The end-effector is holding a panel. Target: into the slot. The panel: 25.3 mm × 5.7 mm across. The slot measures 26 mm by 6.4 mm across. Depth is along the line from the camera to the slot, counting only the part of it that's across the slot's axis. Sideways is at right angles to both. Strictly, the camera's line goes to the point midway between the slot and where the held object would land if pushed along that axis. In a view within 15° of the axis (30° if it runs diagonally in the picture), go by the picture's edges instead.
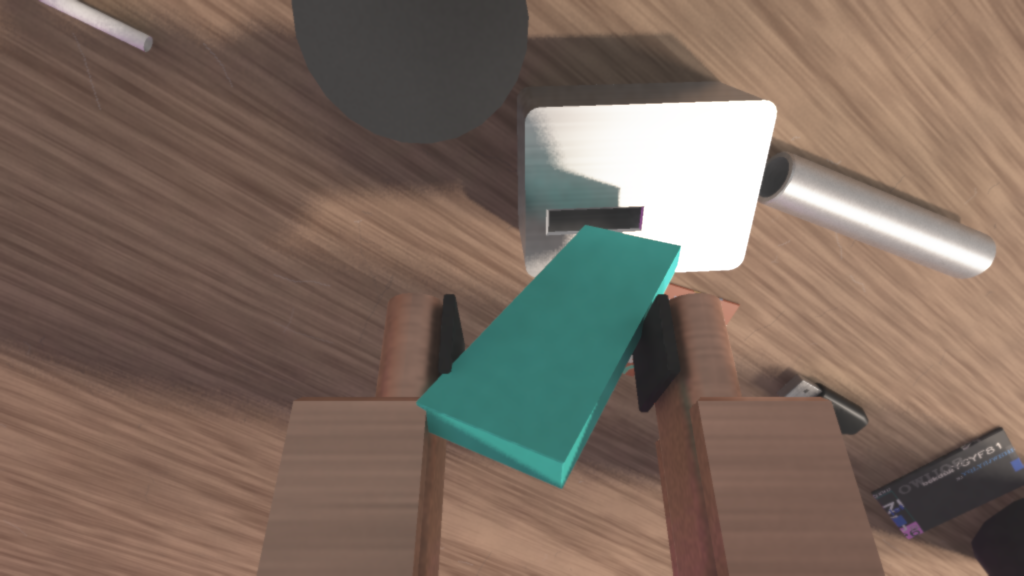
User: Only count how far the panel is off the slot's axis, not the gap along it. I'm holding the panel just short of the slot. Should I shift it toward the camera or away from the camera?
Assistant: I should shift it toward the camera.
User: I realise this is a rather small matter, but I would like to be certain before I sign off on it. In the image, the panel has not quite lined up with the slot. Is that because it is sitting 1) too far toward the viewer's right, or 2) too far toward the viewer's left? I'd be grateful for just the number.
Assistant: 1
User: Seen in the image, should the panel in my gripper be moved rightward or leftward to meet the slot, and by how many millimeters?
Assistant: Leftward, 5 mm
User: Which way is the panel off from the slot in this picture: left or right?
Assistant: right
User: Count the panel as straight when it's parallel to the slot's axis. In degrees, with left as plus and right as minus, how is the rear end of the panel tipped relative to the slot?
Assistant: +27°
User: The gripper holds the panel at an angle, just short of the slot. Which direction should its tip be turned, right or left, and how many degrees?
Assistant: Left, 27 degrees
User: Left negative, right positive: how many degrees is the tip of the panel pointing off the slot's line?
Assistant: 27°
